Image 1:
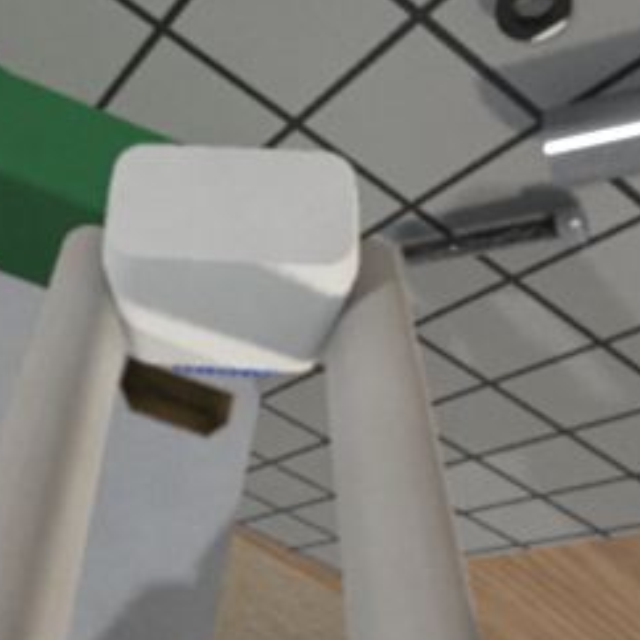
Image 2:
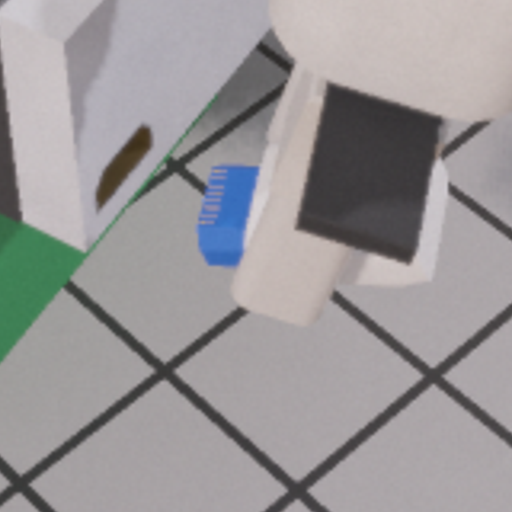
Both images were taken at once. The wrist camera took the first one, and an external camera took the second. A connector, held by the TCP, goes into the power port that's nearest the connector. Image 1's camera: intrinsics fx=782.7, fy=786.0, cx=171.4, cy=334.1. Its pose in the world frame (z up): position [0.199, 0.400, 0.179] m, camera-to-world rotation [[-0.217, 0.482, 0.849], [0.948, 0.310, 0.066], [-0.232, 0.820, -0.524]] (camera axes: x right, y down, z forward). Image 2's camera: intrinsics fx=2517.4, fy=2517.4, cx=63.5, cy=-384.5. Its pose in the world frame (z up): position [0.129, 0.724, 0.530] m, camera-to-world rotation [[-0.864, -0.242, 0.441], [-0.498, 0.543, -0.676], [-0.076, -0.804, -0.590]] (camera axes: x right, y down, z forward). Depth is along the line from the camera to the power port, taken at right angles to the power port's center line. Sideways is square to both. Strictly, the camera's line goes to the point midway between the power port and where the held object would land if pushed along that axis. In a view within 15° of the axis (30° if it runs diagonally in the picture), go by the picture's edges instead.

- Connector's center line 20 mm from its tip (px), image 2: (300, 211)
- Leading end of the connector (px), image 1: (223, 346)
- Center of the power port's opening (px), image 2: (123, 163)
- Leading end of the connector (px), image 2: (211, 209)
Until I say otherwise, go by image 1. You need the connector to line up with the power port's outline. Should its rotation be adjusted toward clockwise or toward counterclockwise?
It should be adjusted toward clockwise.
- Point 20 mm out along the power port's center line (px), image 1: (210, 352)
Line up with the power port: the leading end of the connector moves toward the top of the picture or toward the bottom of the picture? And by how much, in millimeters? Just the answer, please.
0.3 mm up
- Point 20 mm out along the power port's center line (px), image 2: (202, 200)
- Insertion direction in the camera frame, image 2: [-0.82, -0.29, 0.49]
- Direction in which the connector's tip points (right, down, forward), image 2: [-0.90, 0.08, 0.42]
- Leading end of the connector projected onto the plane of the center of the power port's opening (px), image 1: (180, 401)
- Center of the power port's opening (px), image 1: (175, 398)
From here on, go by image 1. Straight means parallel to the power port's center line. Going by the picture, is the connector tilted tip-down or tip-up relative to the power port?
tip-up
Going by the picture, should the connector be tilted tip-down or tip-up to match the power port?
tip-down
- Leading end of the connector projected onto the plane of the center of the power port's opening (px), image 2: (120, 167)
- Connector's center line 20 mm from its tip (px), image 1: (226, 302)
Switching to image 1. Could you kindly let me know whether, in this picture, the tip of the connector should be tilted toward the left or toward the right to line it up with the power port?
The tip should be tilted toward the left.
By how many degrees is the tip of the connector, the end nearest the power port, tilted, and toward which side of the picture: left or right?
19° to the right
